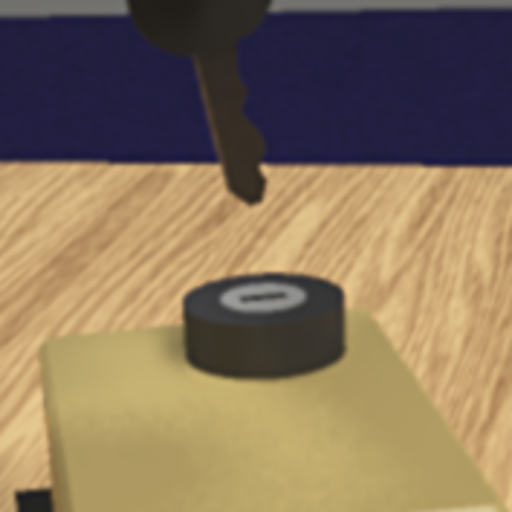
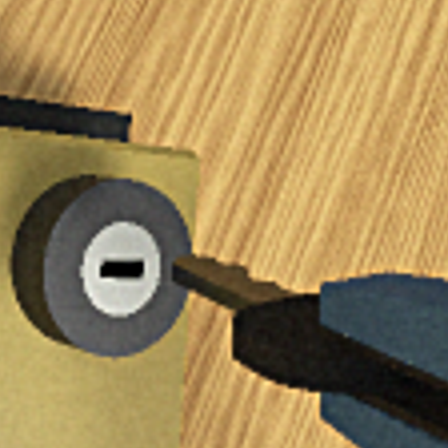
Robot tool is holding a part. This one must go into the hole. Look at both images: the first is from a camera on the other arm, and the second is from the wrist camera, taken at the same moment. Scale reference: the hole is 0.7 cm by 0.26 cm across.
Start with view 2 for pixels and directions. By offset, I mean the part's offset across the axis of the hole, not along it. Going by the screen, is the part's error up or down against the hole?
The error is up on the screen.
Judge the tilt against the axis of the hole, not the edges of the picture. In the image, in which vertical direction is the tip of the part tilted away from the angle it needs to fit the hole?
Up
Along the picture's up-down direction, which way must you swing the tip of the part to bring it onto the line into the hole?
Downward
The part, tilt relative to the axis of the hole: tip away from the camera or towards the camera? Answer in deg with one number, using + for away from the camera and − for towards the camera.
11
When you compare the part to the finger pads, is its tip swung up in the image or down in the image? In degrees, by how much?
0°
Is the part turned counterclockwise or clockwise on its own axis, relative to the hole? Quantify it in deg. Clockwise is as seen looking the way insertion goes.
10° counterclockwise
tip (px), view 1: [254, 202]
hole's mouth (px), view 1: [263, 297]
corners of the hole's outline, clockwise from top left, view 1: [238, 297], [284, 292], [287, 297], [241, 302]
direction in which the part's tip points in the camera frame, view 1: [0.26, 0.82, 0.50]
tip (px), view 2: [186, 264]
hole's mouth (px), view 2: [122, 269]
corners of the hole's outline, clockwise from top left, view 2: [101, 259], [143, 260], [142, 278], [99, 278]
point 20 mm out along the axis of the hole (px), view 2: [218, 288]
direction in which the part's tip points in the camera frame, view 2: [-0.56, -0.01, 0.83]
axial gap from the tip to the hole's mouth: 14.1 mm
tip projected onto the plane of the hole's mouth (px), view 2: [121, 251]
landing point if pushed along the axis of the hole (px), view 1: [257, 293]
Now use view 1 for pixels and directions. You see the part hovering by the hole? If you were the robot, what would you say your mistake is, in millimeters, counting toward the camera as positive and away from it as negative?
-2.3 mm
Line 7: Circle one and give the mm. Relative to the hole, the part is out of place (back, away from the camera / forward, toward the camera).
Back, away from the camera, 2.3 mm
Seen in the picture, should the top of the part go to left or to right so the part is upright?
right
